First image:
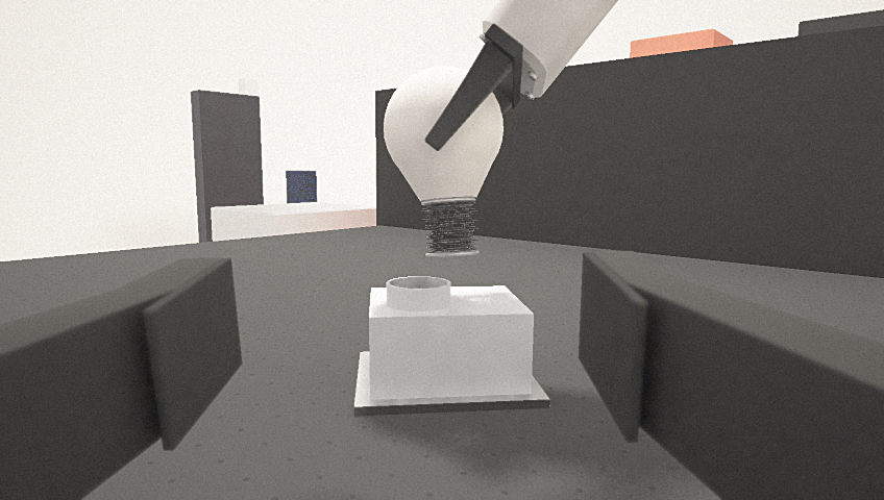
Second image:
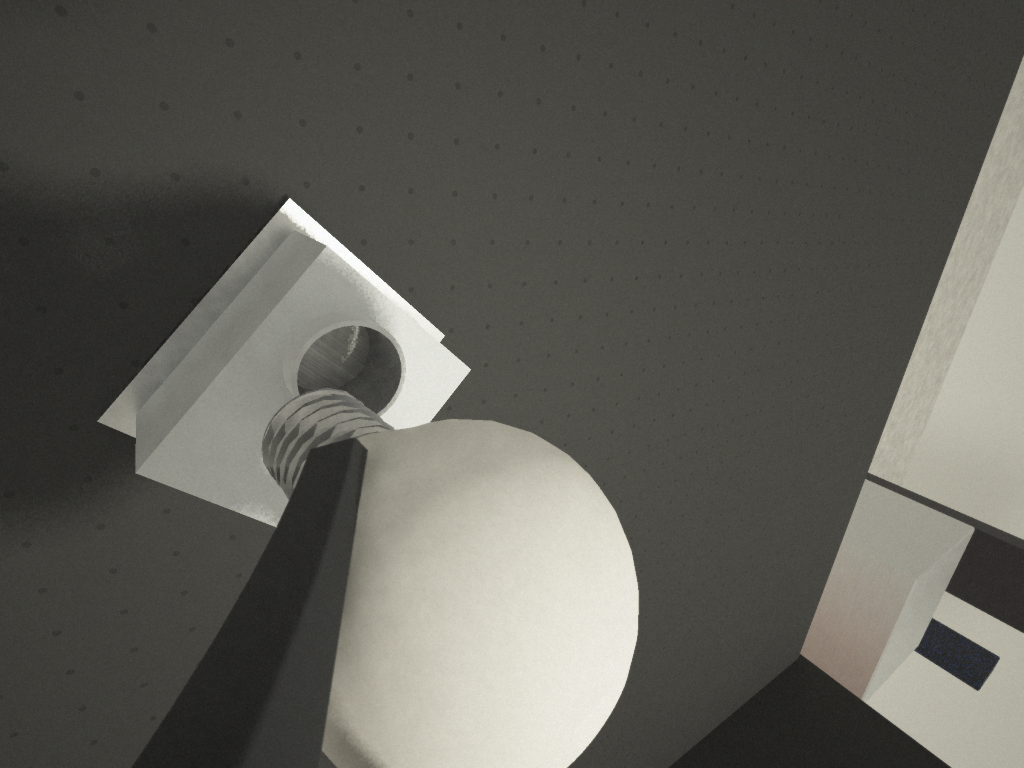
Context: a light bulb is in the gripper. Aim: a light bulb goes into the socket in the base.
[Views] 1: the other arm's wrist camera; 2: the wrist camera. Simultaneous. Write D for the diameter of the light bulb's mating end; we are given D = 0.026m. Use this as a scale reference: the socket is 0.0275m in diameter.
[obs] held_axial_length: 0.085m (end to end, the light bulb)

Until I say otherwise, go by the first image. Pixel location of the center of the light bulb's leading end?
(452, 255)
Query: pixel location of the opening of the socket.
(418, 282)
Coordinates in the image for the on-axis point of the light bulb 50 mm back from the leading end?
(444, 147)
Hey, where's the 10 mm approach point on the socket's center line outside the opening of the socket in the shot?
(418, 261)
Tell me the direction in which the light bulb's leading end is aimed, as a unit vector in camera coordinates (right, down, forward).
[0.07, 1.00, 0.02]
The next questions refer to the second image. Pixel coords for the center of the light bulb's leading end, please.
(316, 436)
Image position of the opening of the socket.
(352, 376)
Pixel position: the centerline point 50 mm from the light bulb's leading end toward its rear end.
(434, 559)
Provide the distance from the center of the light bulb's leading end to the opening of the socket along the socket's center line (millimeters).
13 mm
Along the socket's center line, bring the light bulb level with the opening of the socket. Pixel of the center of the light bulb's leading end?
(303, 415)
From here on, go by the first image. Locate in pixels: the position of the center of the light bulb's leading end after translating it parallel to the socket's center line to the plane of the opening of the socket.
(452, 283)
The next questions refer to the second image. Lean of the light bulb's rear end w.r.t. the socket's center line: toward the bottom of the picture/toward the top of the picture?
down
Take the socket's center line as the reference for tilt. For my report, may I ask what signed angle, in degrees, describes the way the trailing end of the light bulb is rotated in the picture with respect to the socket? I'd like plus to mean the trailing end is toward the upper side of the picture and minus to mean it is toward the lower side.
-2.9°
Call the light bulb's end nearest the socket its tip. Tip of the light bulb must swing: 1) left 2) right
2
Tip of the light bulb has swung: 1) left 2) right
1
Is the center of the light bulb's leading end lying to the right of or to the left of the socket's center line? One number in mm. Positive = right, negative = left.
-14
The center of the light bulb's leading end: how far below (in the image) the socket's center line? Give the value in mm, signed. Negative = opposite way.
8
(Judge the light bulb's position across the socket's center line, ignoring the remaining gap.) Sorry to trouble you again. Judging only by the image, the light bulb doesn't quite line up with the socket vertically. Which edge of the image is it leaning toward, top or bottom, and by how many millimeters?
Bottom, 8 mm
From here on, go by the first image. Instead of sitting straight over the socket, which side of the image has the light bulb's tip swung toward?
Right
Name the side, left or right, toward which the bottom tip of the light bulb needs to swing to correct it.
left
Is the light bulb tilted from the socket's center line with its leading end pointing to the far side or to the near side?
near side
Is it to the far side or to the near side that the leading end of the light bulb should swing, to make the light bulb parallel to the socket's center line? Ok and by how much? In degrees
far side, 6.9 degrees
